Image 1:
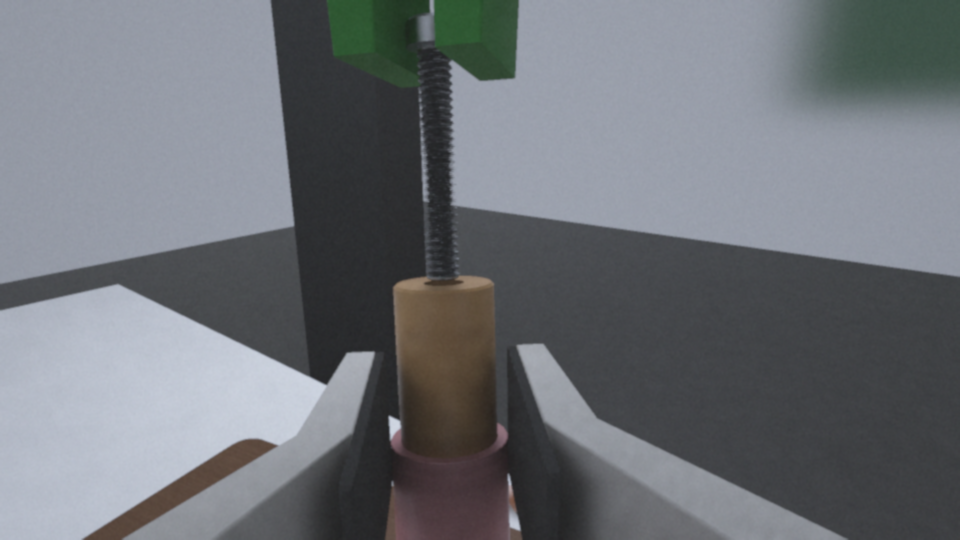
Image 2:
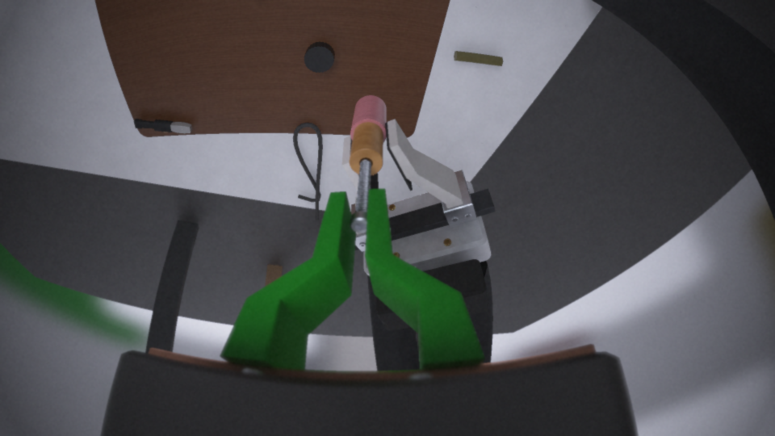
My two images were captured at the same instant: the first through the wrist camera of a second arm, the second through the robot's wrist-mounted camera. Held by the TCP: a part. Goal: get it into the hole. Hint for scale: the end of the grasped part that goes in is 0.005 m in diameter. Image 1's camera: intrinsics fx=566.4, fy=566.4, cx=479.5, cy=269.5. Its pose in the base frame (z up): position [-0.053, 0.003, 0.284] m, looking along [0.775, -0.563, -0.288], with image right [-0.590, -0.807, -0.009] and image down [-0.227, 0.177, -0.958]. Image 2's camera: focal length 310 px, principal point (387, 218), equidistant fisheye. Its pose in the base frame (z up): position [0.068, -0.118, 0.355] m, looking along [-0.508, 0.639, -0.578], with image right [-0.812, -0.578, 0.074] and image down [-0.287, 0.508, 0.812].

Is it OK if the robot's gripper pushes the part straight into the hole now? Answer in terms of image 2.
Yes. It's lined up and straight, so push it straight in.
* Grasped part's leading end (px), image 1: (442, 278)
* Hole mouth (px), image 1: (443, 282)
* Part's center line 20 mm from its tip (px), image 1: (437, 140)
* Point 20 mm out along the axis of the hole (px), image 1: (438, 144)
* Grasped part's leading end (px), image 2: (365, 164)
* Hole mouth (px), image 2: (366, 163)
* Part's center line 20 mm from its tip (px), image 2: (363, 195)
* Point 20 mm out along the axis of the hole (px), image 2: (363, 193)
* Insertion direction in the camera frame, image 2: [0.00, -0.72, 0.69]
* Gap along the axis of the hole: 1 mm
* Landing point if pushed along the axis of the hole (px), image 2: (365, 163)
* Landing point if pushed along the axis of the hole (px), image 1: (443, 282)
